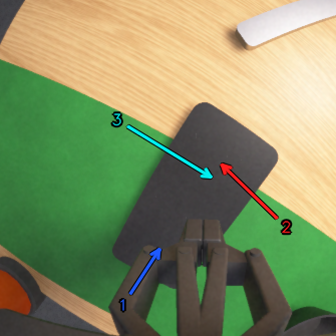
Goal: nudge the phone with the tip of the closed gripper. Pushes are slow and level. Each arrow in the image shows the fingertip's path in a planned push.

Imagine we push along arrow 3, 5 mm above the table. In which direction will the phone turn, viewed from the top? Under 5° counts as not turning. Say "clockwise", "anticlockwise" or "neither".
clockwise
